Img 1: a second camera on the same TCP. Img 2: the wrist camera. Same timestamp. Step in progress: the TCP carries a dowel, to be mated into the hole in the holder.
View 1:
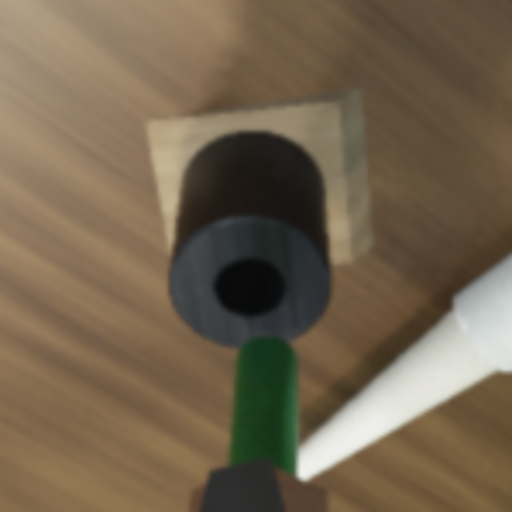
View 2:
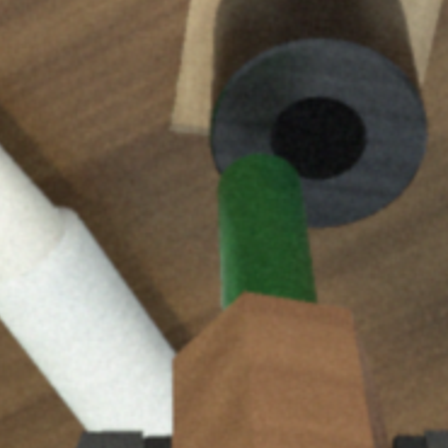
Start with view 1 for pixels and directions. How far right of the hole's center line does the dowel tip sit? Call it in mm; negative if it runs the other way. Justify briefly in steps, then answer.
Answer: Tip at (267, 361), hole at (249, 288)
Gap along the axis ≈ 7.4 mm
Pushed straight in, it lands at (267, 321)
Its miss has a component of 18.3 px right
Scale that way ≈ 8.51 px/mm
Offset = 18.3 / 8.51 = 2.2 mm
So: 2.2

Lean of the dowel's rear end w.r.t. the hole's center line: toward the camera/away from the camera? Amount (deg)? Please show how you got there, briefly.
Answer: Tip at (267, 361)
10 mm back along its center line: (264, 418)
If it were straight, that would be at (266, 421)
The difference has a component of 2.5 px toward the camera
At about 7.04 px/mm, that's 2.5 / 7.04 = 0.4 mm
Its rear end leans asin(0.4 / 10) = 2° that way, so its tip points away from the camera
So: 2° toward

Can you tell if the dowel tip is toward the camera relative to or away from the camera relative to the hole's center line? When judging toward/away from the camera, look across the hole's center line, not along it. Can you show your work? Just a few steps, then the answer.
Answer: View 1: tip at (267, 361), hole at (249, 288)
View 2: tip at (259, 190), hole at (318, 138)
Let g be the gap along the axis, d the offset away from view 1's camera, and s the offset to the right in view 1
s ≈ 2.1 mm
In view 1 it looks 8.2 mm out along the axis: 0.58 g + 0.81 d - 0.01 s = 8.2
In view 2 it looks 4.0 mm out along the axis: 0.5 g - 0.31 d + 0.81 s = 4.0
Solving: g = 7.5 mm, d = 4.7 mm
So: away

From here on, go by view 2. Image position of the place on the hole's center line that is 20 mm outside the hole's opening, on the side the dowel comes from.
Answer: (329, 269)

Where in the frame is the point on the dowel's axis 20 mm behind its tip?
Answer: (272, 334)

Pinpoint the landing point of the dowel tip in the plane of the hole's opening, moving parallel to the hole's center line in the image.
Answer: (258, 145)

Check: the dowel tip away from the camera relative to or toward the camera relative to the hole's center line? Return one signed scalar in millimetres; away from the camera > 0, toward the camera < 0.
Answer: 0.5

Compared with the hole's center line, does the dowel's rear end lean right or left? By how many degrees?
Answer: 2° right

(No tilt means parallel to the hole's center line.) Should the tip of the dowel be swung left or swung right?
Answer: It should be swung right.
